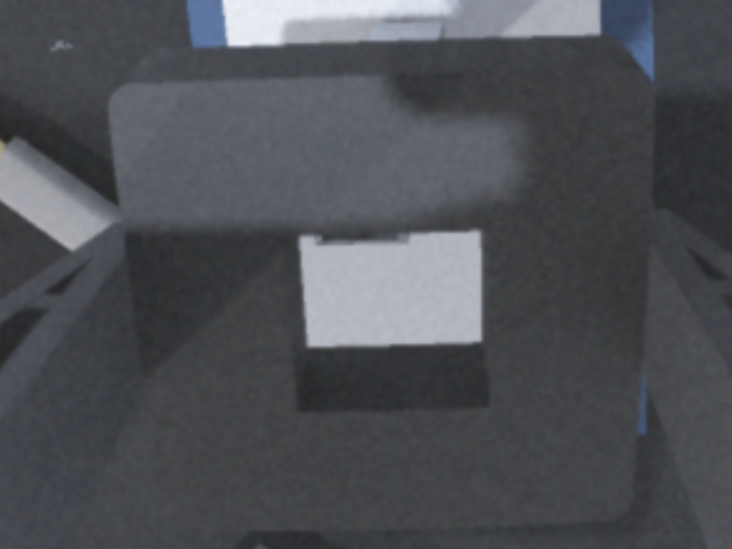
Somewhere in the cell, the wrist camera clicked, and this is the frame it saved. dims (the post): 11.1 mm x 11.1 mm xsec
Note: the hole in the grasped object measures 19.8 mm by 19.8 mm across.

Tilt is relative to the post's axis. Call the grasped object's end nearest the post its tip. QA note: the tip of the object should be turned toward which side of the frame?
Right
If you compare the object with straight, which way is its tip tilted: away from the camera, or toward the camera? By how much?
Away from the camera, 4 degrees
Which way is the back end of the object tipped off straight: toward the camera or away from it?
The back end is tipped toward the camera.
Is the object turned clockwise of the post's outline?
Yes.
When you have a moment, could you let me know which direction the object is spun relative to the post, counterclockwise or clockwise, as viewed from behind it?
Clockwise
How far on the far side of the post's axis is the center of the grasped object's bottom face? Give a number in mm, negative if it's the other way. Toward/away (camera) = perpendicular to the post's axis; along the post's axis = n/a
3.0
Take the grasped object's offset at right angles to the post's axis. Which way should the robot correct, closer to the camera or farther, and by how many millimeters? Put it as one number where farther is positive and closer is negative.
-3.0 mm
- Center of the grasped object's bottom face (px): (391, 266)
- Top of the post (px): (356, 205)
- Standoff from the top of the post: 6.0 mm
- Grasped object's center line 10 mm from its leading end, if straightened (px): (379, 310)
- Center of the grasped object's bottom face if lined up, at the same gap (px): (347, 227)
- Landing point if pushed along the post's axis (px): (397, 242)
